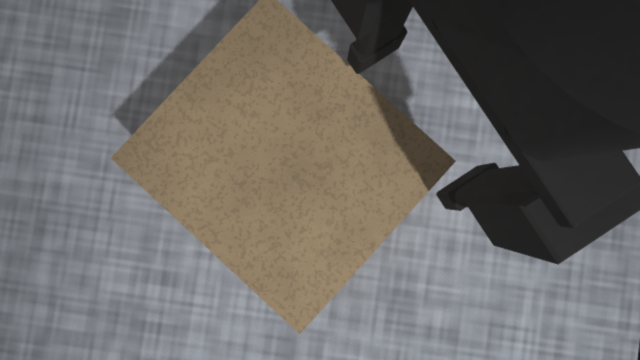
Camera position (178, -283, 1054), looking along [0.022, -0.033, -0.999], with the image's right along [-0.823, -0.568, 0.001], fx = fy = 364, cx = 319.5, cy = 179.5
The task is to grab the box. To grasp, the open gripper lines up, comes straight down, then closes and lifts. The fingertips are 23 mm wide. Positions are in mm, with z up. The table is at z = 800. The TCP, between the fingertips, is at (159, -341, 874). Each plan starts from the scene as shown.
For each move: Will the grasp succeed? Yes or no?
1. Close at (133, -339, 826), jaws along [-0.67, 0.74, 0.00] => No
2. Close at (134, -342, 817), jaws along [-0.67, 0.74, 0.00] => No
